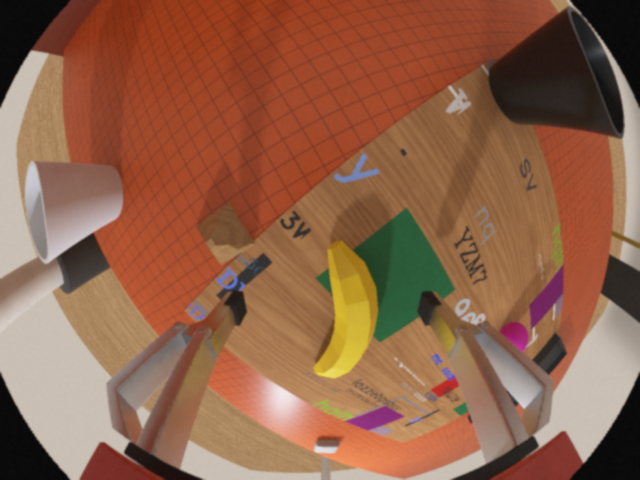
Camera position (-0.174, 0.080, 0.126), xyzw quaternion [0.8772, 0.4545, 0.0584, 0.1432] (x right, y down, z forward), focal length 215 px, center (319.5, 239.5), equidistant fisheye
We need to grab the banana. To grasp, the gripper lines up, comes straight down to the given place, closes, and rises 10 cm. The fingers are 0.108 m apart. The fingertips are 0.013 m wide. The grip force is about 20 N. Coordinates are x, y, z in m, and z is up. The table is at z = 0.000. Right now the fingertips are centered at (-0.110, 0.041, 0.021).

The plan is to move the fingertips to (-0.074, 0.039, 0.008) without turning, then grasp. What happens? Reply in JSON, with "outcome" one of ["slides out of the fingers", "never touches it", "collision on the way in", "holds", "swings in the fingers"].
{"outcome": "holds"}

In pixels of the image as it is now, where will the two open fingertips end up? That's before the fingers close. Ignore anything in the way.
(284, 328) and (426, 324)

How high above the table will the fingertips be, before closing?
0.008 m
